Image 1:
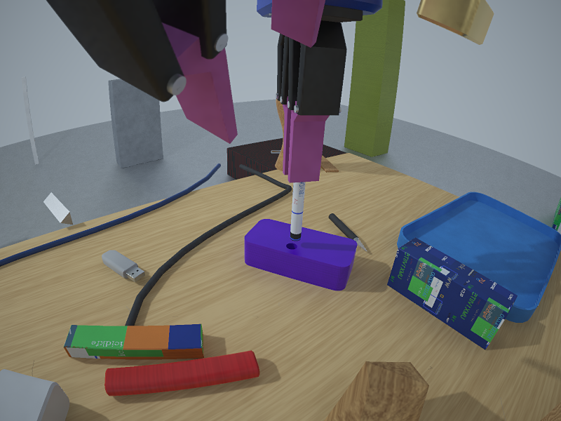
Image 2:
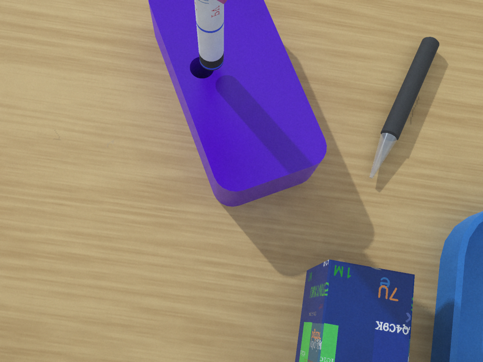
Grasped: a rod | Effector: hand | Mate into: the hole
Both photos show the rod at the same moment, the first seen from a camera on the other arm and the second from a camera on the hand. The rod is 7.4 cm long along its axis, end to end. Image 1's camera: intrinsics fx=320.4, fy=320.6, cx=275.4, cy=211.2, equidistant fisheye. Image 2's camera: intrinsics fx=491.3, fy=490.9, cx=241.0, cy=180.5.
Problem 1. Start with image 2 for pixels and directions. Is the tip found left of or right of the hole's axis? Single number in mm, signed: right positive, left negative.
3.7
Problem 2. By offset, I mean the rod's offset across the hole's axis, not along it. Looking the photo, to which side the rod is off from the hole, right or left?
Right
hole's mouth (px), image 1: (291, 246)
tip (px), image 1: (295, 238)
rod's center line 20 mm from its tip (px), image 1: (297, 217)
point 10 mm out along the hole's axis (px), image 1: (292, 236)
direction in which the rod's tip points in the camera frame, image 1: [-0.03, 0.87, 0.49]
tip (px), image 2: (211, 59)
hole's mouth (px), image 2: (201, 67)
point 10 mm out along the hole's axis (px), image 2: (201, 54)
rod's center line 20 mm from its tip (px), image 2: (210, 29)
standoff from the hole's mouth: 6.6 mm
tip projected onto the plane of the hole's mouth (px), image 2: (211, 68)
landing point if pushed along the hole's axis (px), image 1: (294, 244)
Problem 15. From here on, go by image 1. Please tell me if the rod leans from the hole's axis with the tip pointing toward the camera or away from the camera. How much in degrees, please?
1° away
